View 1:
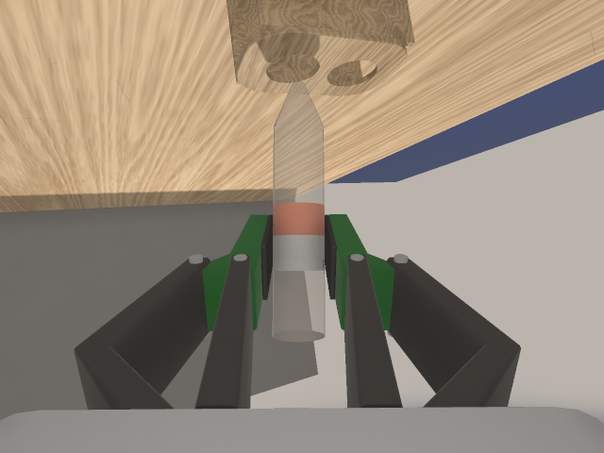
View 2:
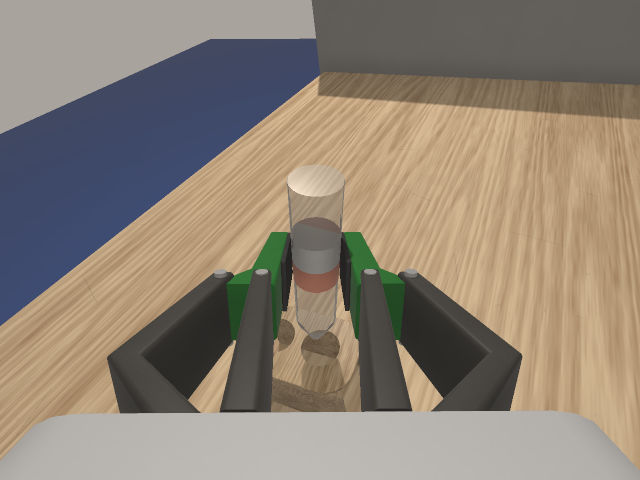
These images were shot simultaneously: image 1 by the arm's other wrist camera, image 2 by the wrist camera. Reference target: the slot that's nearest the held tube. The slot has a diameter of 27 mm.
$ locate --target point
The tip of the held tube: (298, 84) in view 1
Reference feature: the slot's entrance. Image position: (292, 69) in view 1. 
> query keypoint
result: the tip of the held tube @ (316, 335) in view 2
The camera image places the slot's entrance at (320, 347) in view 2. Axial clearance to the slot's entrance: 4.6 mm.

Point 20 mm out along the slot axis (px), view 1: (298, 107)
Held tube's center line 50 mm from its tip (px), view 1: (298, 179)
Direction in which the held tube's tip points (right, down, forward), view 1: [0.00, -1.00, 0.09]
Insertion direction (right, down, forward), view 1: [-0.13, -0.99, 0.10]
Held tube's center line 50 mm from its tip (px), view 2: (316, 289)
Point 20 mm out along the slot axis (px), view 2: (316, 331)
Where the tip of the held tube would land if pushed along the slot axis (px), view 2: (316, 338)
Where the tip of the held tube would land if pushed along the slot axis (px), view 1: (297, 75)
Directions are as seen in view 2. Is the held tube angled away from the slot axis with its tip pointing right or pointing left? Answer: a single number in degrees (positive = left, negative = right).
7
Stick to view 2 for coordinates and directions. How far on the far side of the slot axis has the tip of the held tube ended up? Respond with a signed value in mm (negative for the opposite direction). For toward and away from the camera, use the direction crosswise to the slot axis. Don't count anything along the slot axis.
6.8
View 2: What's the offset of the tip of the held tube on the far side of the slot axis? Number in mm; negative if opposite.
6.8
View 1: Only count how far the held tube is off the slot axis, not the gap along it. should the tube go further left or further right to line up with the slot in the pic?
further left
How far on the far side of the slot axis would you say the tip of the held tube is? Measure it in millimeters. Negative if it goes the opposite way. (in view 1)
6.6
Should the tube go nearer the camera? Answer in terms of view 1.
Yes
